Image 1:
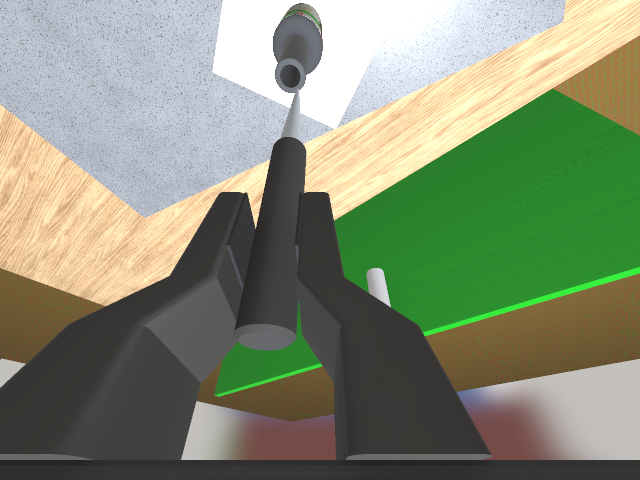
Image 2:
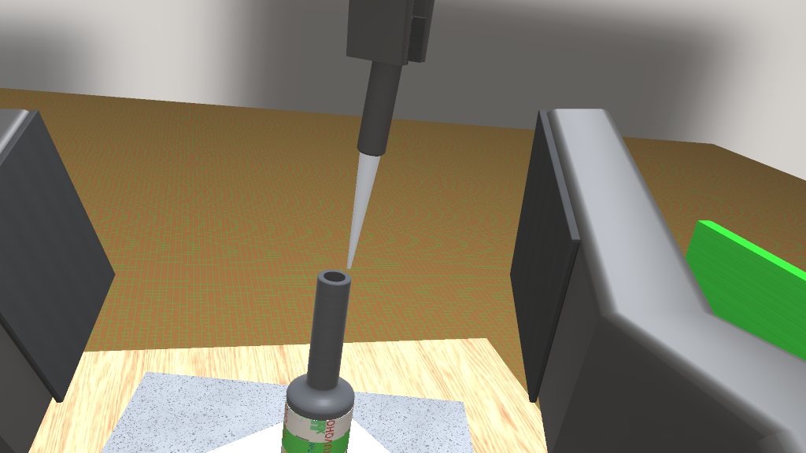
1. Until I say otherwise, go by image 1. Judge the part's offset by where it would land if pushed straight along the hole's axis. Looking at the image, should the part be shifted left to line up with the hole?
Yes

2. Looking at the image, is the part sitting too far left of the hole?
No

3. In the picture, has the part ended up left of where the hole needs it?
No

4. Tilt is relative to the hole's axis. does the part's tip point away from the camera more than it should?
no

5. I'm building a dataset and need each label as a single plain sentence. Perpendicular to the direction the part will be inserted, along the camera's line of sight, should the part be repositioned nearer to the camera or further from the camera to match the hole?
It should be repositioned nearer to the camera.

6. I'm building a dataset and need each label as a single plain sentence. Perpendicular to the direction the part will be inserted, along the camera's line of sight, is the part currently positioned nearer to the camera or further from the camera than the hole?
It is positioned further from the camera.
